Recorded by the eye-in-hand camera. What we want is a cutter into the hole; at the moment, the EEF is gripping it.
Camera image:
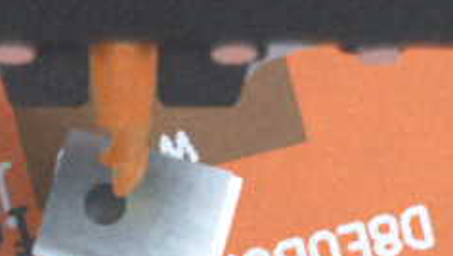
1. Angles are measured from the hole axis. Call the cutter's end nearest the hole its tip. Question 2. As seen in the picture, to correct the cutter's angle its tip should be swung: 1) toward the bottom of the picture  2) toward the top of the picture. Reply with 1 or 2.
2
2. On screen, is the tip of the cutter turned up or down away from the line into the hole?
down
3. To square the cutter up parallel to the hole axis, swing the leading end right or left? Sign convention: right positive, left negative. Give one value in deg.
2
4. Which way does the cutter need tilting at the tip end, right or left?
Right
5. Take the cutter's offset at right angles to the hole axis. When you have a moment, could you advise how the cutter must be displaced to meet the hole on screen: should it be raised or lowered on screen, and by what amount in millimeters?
Lowered, 3.1 mm
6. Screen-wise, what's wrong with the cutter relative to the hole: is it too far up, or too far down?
It's too far up on the screen.
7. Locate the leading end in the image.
(123, 175)
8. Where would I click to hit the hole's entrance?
(105, 204)
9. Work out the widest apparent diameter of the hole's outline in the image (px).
43 px
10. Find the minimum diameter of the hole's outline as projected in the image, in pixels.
42 px
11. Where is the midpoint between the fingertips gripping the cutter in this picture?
(123, 43)
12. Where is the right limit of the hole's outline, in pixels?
(126, 204)
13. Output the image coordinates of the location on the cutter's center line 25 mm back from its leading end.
(123, 133)
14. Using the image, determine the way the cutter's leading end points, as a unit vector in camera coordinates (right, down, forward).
[0.00, 0.22, 0.98]
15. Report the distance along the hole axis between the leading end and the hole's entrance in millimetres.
Can't tell exactly from nearly end-on: about 6 to 27 mm. A look from the side would settle it.
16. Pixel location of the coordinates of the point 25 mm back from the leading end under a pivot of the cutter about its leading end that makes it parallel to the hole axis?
(118, 149)
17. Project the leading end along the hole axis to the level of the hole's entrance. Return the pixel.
(125, 188)
